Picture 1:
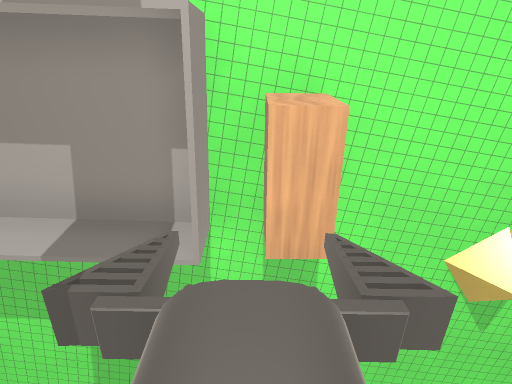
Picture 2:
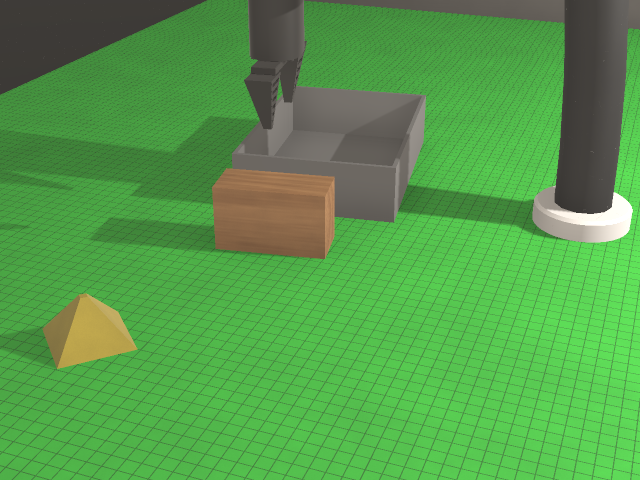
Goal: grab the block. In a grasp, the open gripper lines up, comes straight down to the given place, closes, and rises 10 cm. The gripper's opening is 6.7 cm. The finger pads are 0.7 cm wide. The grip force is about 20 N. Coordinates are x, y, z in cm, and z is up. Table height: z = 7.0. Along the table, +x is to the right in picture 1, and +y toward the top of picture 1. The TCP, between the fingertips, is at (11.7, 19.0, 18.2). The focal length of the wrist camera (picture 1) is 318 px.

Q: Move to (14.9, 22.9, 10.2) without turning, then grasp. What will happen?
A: It's held firmly, and lifts cleanly.

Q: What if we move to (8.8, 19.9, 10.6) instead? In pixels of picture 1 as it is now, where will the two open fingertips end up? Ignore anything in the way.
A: (158, 166) and (258, 168)
